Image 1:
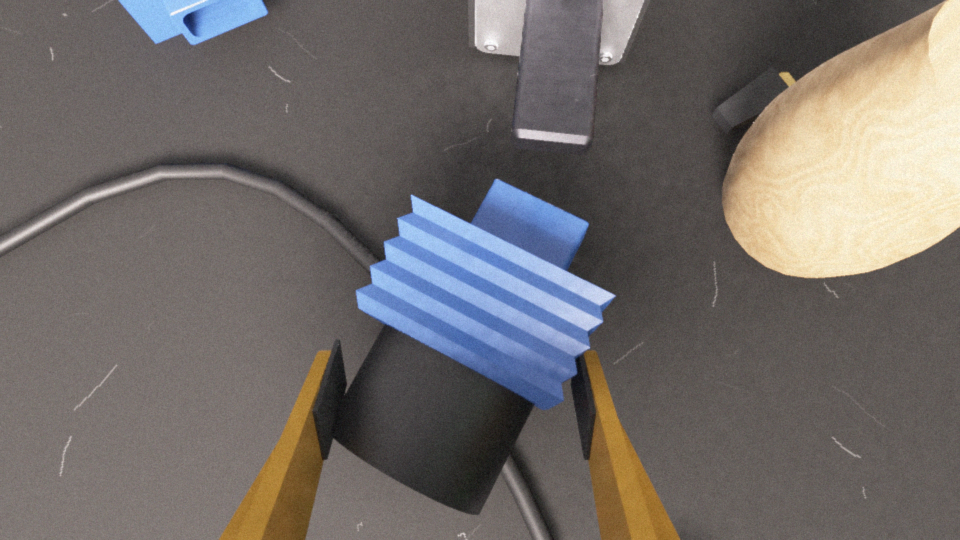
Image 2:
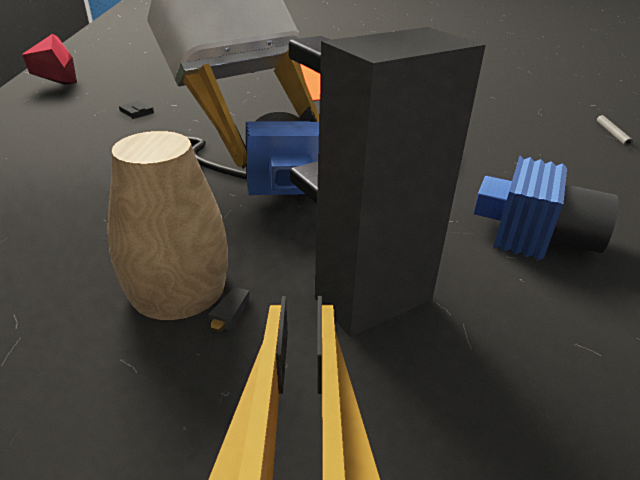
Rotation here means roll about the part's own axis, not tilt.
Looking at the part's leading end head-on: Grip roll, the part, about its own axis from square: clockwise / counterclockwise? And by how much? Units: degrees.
Clockwise, 4°
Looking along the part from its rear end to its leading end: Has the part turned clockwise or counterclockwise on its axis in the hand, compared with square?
Counterclockwise
